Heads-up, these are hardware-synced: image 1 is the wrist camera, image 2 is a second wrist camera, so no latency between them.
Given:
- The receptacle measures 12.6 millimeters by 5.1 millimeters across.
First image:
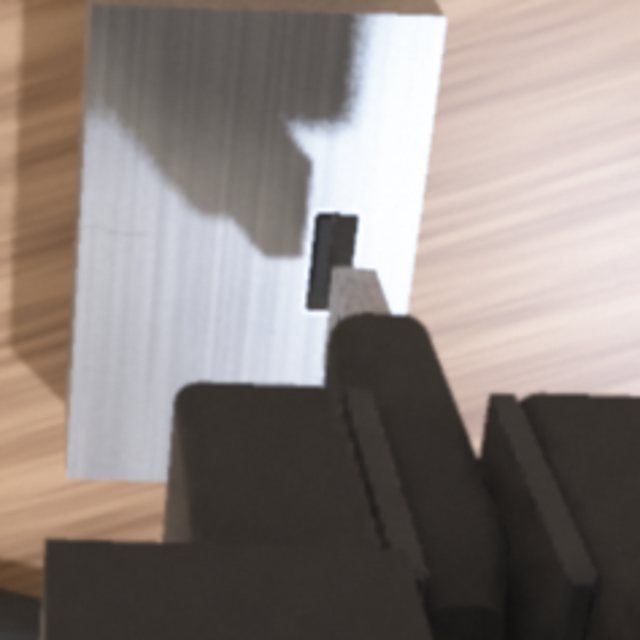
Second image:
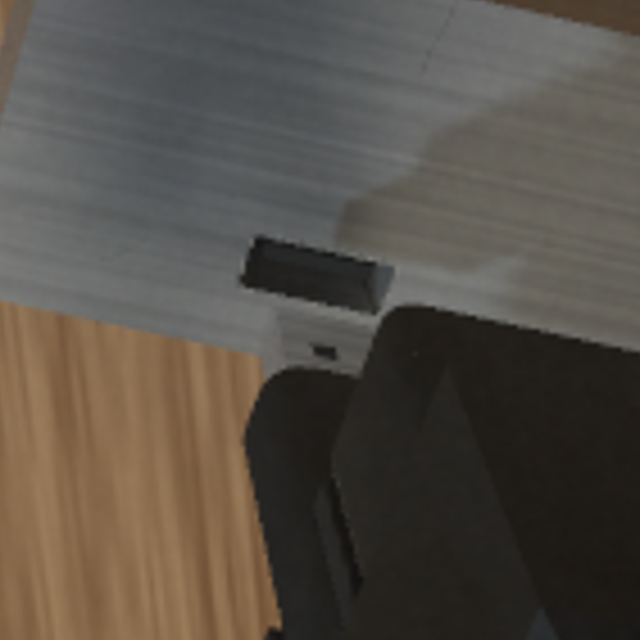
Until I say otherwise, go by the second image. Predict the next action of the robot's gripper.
It's lined up and straight, so slide it straight in.
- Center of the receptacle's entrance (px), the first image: (331, 262)
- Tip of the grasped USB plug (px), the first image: (348, 316)
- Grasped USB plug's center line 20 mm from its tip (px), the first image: (388, 442)
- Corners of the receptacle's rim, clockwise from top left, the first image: (314, 211), (361, 212), (348, 312), (303, 311)
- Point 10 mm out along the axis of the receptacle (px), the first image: (348, 314)
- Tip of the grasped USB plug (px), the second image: (336, 342)
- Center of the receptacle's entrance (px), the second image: (316, 275)
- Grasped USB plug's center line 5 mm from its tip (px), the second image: (347, 378)
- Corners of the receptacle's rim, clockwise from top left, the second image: (254, 235), (396, 266), (377, 315), (237, 285)
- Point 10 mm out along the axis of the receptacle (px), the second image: (336, 341)
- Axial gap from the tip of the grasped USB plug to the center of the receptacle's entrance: 10.2 mm
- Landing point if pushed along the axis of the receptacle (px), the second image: (315, 275)
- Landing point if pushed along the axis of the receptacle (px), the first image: (331, 263)
